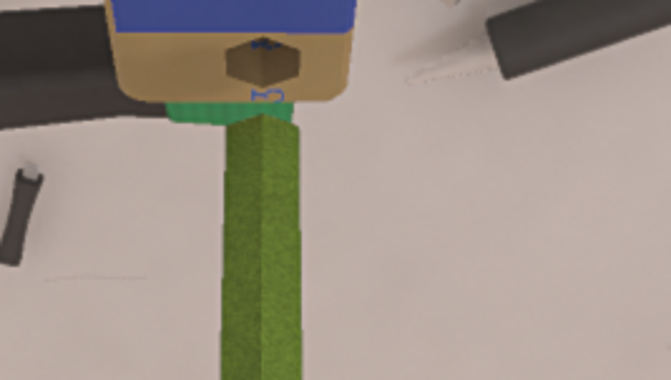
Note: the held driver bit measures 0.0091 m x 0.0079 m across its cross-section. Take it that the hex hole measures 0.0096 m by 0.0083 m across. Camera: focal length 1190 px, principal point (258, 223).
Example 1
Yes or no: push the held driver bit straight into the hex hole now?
Yes. It's lined up and straight, so guide it straight in.
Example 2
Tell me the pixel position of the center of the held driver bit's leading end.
(262, 134)
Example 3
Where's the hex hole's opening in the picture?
(262, 63)
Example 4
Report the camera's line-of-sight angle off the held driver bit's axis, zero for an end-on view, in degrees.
56.7°
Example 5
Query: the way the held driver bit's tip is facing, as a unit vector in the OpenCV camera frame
[0.01, -0.88, 0.48]
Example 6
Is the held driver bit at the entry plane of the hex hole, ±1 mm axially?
No
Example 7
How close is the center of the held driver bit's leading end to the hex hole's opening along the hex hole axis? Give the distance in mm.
9.5 mm
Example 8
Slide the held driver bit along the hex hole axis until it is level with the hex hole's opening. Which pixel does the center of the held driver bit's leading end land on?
(262, 63)
